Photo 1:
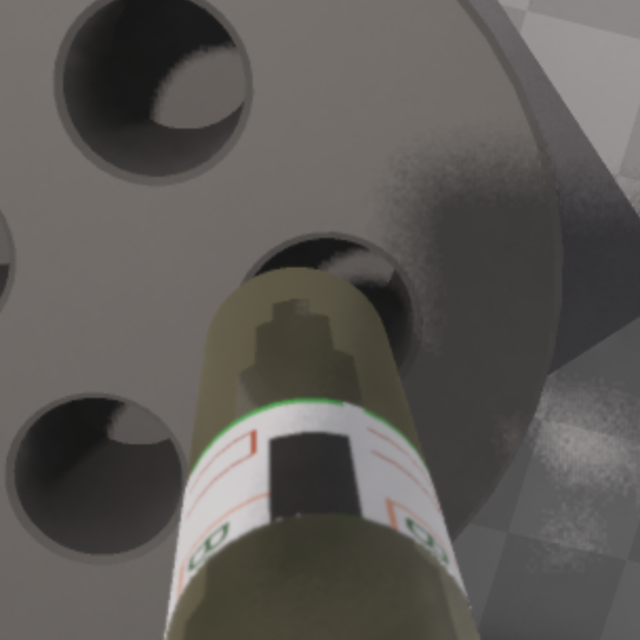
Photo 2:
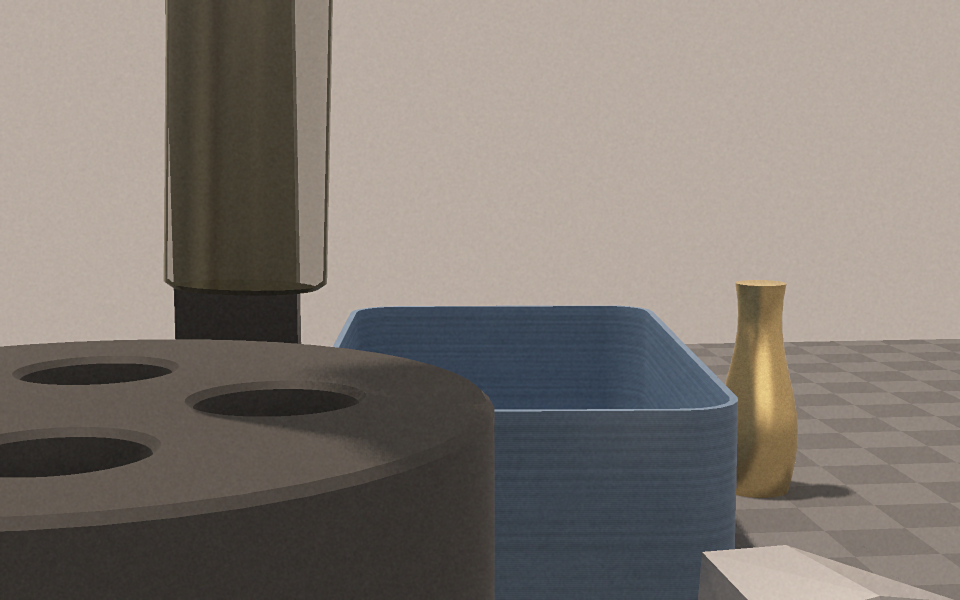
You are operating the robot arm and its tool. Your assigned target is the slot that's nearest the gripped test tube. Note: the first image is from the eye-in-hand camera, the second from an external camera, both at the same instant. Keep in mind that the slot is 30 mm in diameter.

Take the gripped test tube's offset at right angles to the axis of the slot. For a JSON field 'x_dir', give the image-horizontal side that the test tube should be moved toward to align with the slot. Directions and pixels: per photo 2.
right
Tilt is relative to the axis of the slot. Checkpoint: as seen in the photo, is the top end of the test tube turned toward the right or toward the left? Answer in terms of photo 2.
right
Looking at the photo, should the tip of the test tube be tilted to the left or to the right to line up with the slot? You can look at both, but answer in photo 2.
To the right.
